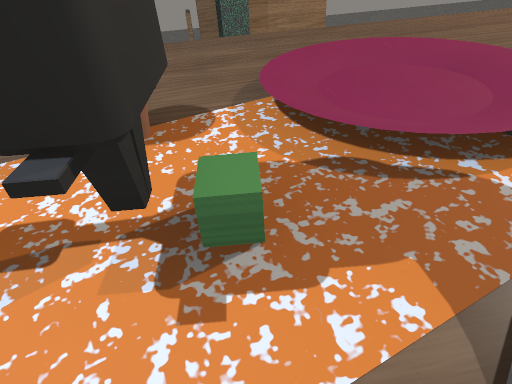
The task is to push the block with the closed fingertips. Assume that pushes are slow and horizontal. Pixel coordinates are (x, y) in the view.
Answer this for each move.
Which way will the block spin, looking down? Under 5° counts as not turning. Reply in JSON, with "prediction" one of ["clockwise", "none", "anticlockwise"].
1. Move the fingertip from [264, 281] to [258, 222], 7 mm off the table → {"prediction": "anticlockwise"}
